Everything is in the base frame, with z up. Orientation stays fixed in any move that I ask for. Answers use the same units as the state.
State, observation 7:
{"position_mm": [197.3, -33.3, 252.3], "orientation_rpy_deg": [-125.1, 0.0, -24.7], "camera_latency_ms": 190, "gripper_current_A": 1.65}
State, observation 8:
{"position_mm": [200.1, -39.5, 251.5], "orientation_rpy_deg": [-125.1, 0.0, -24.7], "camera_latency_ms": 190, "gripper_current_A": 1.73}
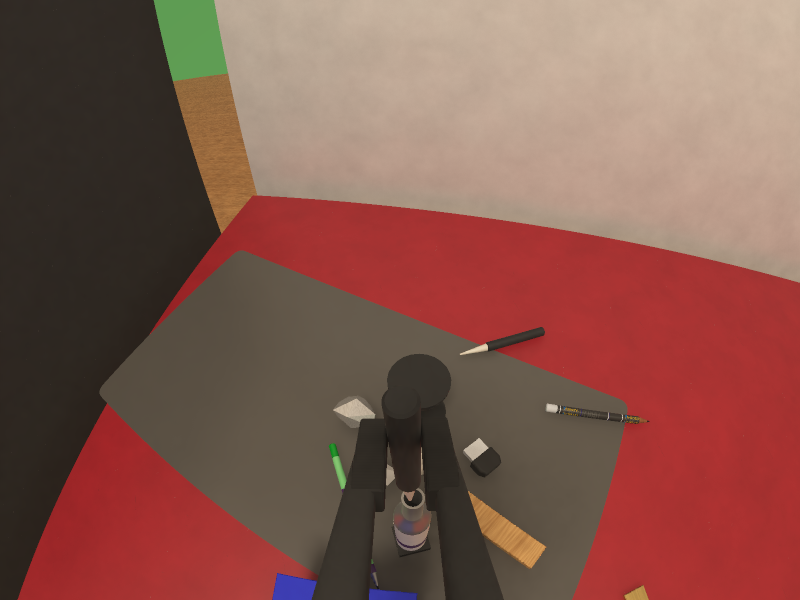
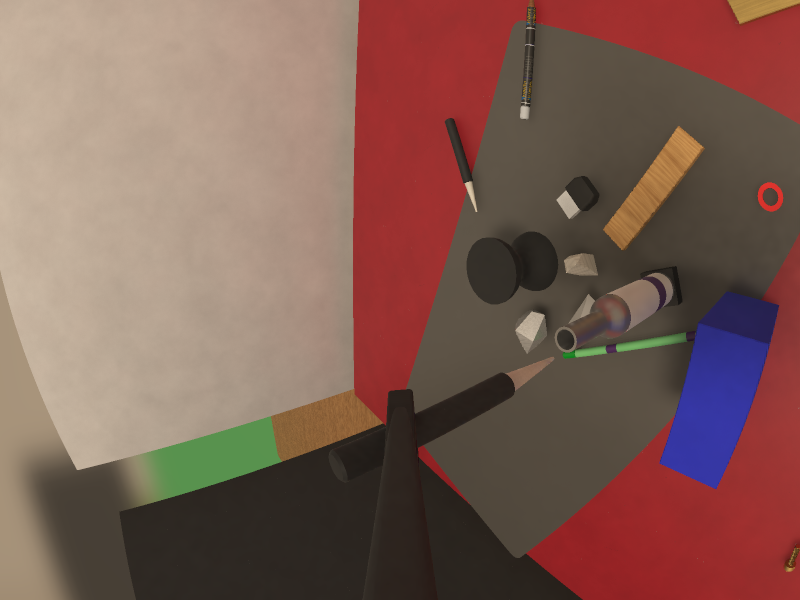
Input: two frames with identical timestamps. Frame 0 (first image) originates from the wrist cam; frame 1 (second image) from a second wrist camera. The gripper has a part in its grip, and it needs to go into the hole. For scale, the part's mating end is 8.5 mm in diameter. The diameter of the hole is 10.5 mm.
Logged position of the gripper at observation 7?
[197.3, -33.3, 252.3]

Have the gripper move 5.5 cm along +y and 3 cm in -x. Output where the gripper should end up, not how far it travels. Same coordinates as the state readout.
[170.1, 15.5, 251.5]
